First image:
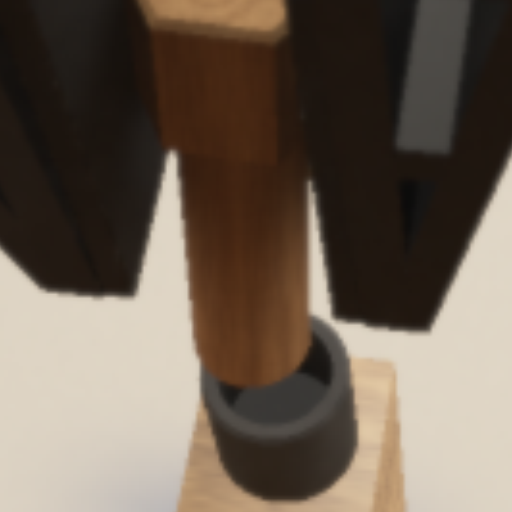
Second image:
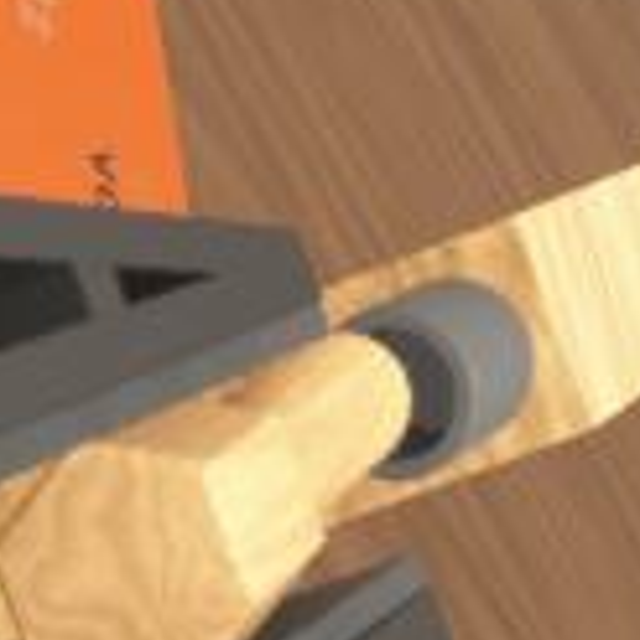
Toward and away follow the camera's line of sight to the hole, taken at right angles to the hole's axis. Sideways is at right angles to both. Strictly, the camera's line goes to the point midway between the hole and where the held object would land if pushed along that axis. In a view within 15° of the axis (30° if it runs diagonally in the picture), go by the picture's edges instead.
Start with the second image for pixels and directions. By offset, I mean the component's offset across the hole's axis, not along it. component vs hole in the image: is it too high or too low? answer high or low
high
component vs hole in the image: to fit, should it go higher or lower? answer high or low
low
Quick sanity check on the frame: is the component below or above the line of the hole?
Above
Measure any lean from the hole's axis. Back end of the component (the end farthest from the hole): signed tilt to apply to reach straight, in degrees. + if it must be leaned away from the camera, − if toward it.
6.2°
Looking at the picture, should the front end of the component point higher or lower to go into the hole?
lower
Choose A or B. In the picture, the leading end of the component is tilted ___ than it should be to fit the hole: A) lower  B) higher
B
